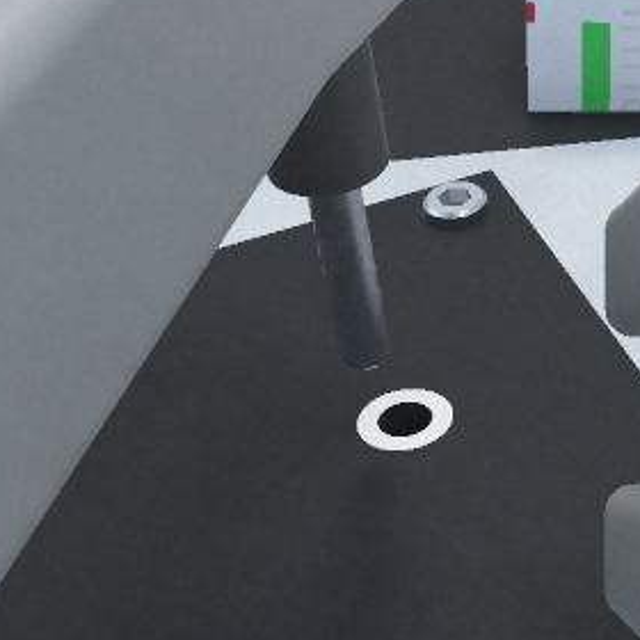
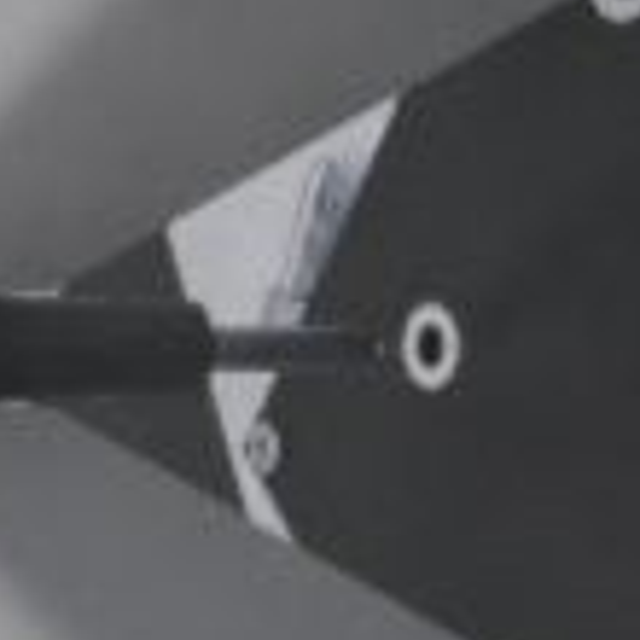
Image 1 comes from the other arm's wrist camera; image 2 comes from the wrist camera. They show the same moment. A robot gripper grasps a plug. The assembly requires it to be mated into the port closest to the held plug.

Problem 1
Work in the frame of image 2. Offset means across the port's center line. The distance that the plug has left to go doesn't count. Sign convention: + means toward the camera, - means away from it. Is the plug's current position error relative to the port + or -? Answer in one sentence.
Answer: The error is +.

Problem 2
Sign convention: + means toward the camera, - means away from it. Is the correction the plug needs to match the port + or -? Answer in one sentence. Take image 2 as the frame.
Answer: The correction is -.
